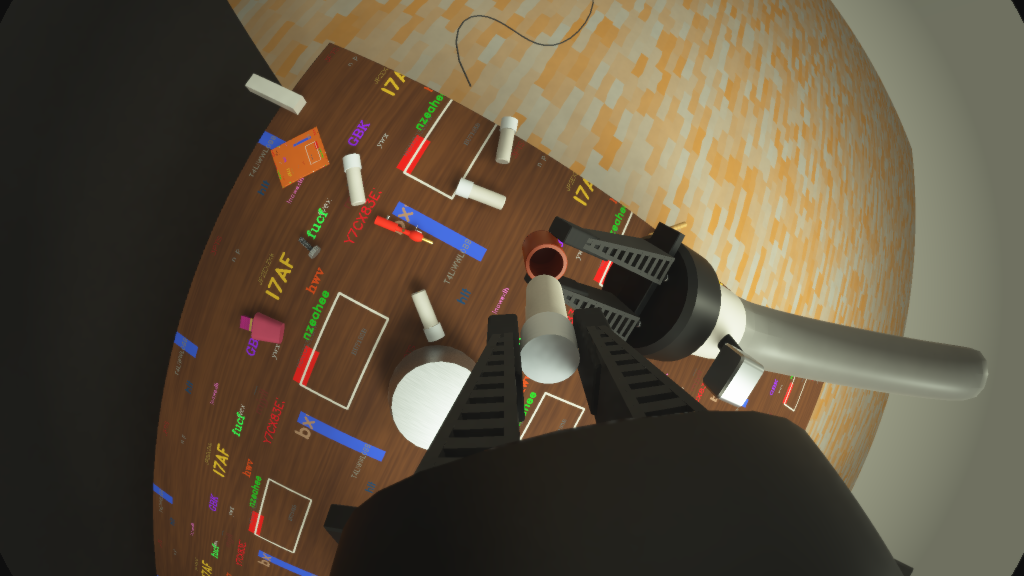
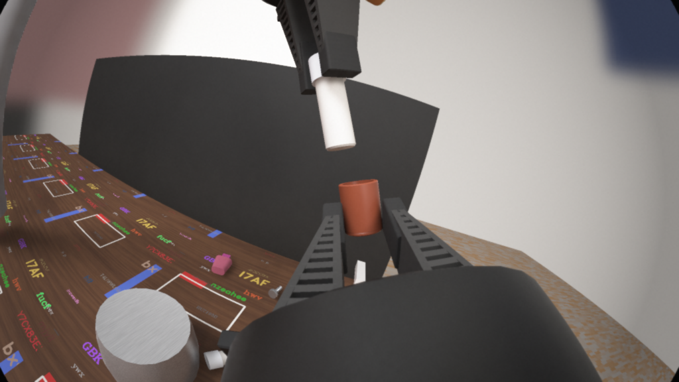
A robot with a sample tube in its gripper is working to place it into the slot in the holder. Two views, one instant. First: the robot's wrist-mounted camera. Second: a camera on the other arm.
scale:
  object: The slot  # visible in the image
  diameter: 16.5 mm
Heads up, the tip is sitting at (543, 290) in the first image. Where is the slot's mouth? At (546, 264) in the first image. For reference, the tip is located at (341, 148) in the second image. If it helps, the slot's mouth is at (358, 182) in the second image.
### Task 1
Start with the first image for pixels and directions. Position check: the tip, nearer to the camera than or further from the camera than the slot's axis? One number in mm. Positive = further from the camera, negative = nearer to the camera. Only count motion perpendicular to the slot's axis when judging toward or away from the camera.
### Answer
4.3

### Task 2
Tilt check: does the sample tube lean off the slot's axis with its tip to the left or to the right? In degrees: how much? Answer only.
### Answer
4° right

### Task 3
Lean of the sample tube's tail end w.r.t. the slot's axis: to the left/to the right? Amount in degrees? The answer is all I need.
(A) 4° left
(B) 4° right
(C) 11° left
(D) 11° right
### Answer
A
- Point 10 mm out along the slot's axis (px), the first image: (549, 271)
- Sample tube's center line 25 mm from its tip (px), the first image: (546, 318)
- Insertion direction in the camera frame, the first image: [-0.03, -0.40, 0.92]
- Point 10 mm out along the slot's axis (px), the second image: (355, 163)
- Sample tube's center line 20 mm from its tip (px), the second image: (334, 111)
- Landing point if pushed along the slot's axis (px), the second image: (346, 183)
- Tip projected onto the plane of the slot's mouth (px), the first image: (539, 274)
